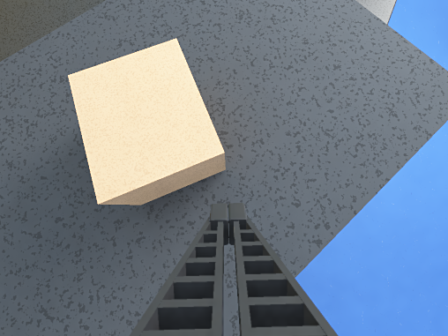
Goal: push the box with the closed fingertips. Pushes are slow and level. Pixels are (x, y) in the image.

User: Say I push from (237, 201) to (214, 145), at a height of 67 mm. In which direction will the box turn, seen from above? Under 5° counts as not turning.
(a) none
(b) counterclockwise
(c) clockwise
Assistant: b
